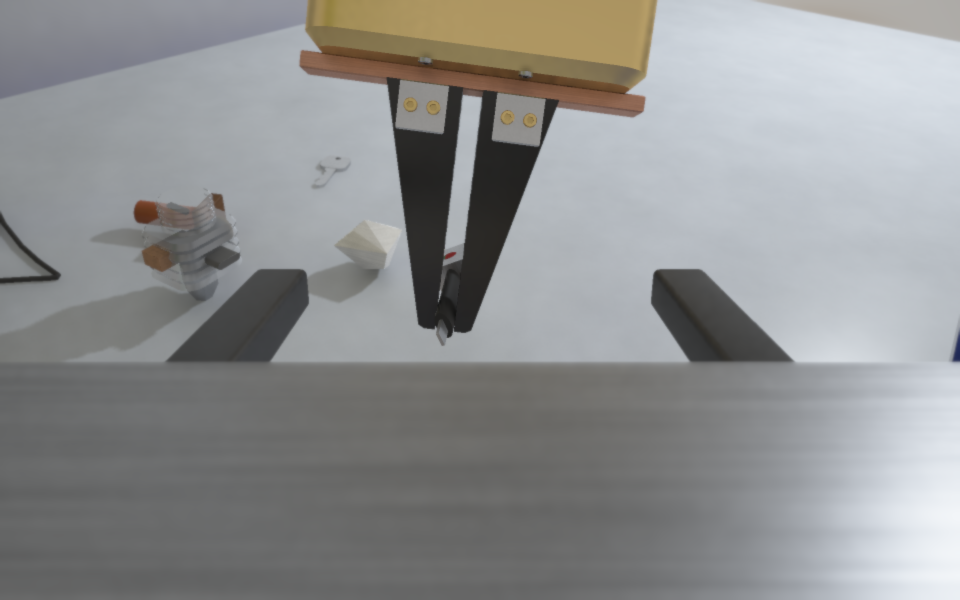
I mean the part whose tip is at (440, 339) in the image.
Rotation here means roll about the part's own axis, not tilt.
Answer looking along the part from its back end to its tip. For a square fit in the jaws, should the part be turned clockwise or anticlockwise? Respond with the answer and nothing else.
Anticlockwise
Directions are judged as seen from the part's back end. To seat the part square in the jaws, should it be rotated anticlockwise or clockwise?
Anticlockwise
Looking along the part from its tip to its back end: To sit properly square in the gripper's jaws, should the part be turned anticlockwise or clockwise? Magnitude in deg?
Clockwise, 29.7 deg
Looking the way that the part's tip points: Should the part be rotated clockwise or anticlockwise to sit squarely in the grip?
Anticlockwise
